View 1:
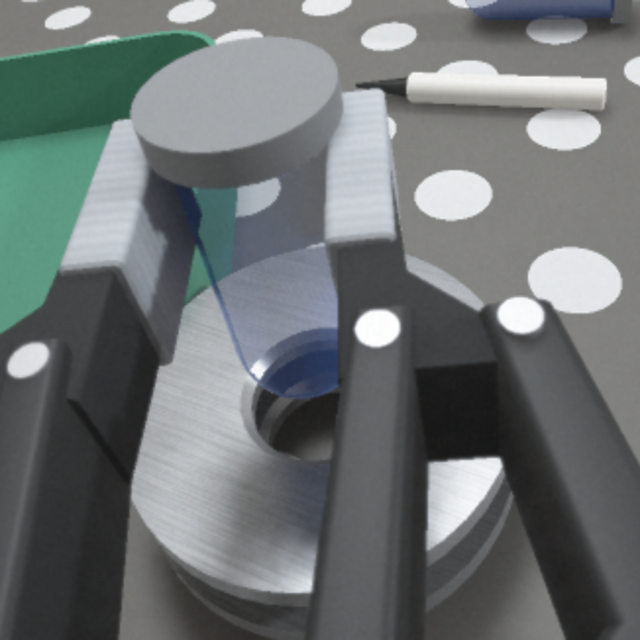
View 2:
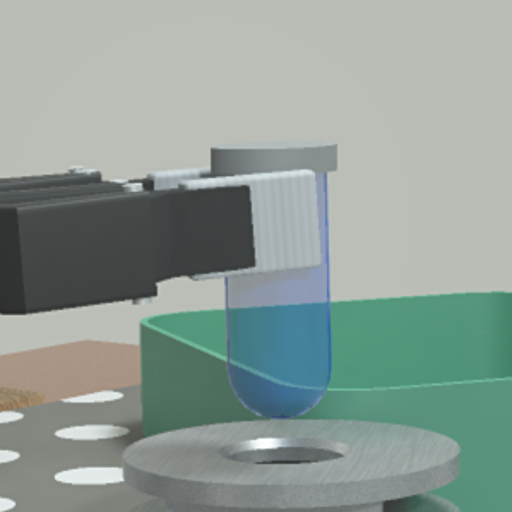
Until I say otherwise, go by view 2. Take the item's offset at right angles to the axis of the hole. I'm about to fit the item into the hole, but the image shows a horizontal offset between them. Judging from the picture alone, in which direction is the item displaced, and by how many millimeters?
Left, 0.8 mm.
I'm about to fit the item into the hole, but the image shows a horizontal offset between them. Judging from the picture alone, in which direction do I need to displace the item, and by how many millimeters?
Right, 0.8 mm.
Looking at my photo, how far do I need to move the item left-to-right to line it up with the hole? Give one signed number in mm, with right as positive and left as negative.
+0.8 mm
